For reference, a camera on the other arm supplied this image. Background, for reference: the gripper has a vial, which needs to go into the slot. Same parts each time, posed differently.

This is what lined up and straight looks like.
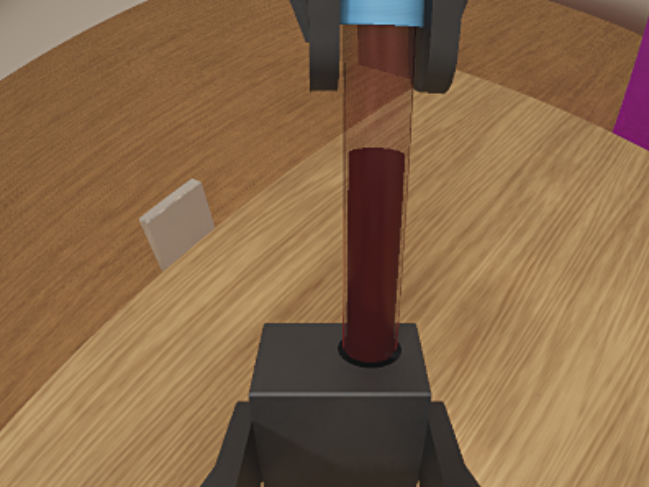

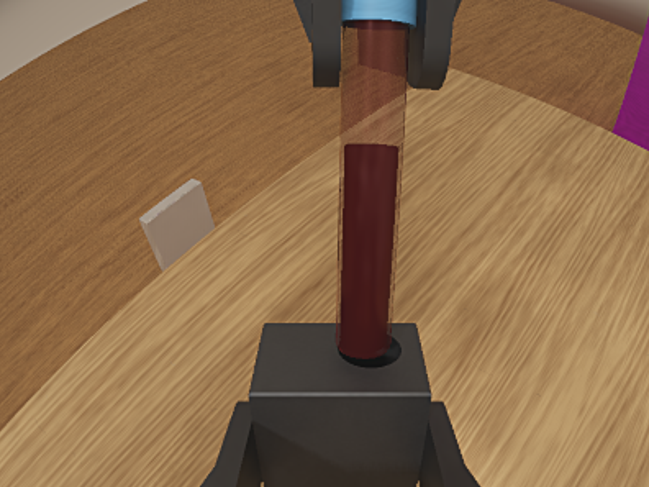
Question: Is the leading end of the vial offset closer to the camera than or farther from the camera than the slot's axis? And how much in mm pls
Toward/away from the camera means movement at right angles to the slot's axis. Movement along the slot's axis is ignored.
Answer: 1 mm closer

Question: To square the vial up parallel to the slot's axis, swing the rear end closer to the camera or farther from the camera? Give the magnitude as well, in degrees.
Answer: 8° closer

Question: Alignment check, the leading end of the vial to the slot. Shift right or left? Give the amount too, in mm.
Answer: 1 mm right

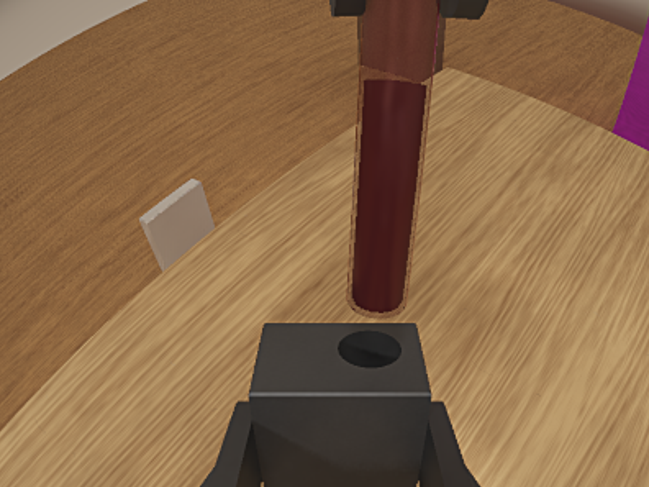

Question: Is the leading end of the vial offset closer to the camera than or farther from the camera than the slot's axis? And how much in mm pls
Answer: 4 mm closer

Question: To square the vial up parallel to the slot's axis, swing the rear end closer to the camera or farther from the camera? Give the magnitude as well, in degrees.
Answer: 0°

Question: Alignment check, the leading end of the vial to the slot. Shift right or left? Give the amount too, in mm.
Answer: 1 mm left

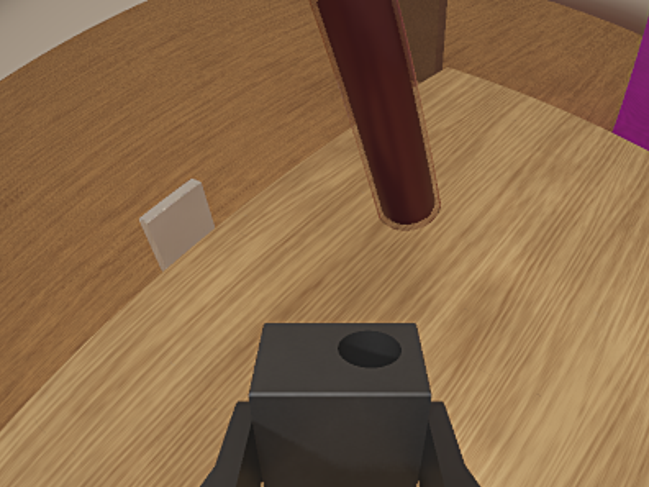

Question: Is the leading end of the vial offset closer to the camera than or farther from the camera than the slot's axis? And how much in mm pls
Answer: 1 mm farther

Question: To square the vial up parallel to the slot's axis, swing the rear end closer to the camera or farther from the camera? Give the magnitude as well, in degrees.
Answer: 21° farther

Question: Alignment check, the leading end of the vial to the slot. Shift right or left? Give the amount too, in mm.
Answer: 6 mm left

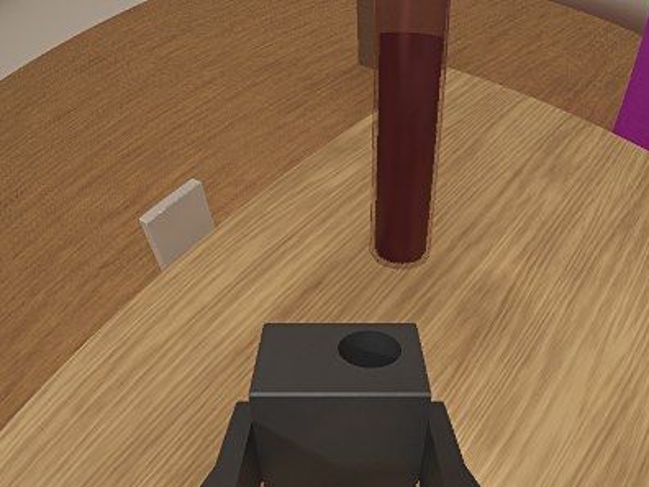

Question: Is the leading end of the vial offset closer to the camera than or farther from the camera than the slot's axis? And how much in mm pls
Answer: 1 mm farther

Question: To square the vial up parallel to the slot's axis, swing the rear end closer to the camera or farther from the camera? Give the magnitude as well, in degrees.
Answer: 5° farther

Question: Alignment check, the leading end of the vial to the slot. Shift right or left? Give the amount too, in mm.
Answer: 5 mm left

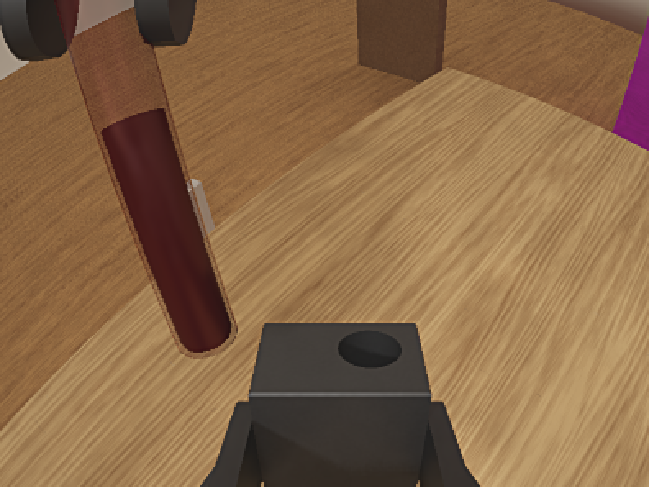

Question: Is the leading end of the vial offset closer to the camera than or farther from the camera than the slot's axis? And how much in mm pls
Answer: 10 mm closer

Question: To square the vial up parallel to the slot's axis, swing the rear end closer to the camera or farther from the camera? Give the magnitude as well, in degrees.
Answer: 2° farther

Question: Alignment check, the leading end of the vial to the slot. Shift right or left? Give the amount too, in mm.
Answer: 30 mm right

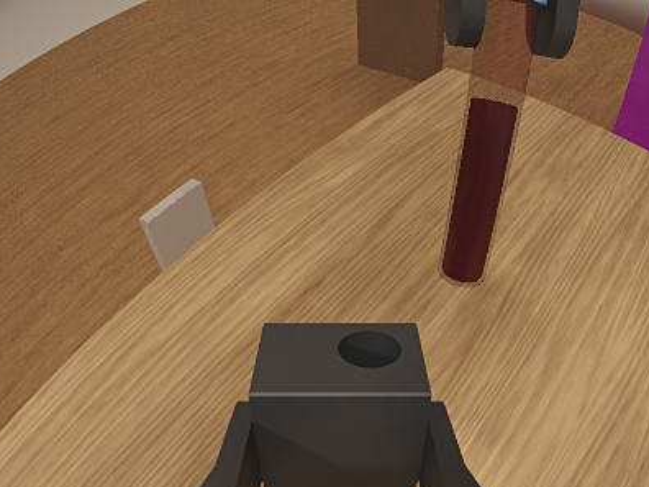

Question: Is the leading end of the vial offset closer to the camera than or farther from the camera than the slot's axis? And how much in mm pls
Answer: 20 mm farther

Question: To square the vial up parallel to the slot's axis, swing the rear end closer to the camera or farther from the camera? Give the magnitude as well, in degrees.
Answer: 0°

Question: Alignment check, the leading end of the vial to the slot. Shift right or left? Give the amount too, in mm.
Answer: 18 mm left

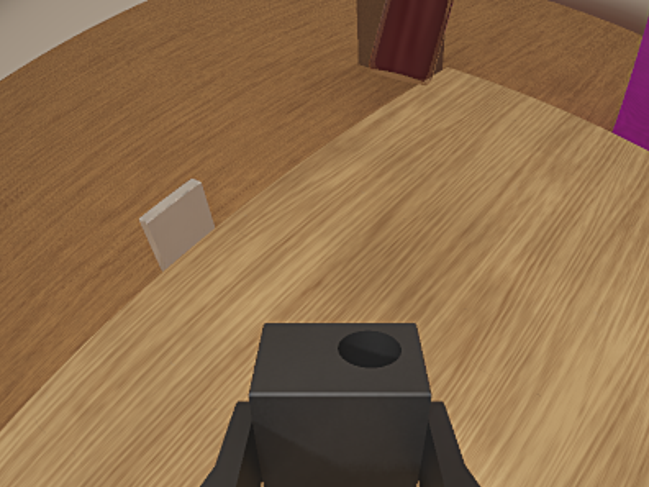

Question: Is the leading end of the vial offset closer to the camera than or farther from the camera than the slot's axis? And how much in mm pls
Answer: 8 mm farther

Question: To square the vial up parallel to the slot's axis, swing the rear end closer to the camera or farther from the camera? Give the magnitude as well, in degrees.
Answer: 11° closer

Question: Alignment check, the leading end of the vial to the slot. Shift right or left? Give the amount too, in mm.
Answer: 3 mm left
